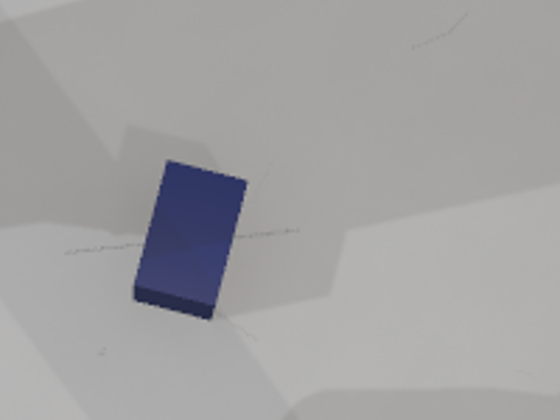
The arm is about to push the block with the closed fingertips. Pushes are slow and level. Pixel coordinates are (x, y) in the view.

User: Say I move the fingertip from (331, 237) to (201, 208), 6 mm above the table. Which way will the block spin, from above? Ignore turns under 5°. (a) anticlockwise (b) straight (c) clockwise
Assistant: a

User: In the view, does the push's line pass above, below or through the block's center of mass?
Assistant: Above it

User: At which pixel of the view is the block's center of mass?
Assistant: (189, 241)

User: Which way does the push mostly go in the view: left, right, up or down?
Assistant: left
